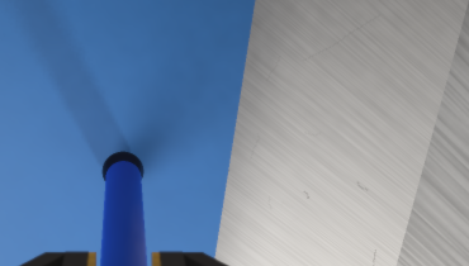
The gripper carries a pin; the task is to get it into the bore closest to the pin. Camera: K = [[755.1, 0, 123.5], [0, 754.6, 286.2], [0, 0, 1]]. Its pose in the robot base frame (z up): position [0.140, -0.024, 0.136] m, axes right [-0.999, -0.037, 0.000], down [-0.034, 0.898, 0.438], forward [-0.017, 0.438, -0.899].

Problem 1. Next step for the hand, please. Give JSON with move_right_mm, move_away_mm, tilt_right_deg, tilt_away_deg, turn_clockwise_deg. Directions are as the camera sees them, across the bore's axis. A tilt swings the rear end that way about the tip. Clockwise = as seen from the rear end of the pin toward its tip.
{"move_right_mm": -0.1, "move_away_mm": -0.2, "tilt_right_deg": 0, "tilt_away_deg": 0, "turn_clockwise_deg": 0}
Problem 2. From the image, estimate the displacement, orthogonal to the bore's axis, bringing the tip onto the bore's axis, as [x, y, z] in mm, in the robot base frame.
[0.1, -0.2, 0.0]
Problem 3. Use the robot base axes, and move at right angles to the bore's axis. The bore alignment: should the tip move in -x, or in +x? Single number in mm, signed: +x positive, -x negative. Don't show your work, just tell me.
0
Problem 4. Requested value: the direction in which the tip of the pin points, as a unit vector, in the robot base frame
[0.00, 0.00, -1.00]
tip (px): (123, 177)
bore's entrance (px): (122, 171)
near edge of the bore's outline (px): (123, 151)
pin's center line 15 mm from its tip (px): (123, 217)
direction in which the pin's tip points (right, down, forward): [0.00, -0.44, 0.90]
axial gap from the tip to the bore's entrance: 2 mm
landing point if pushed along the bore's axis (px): (123, 173)
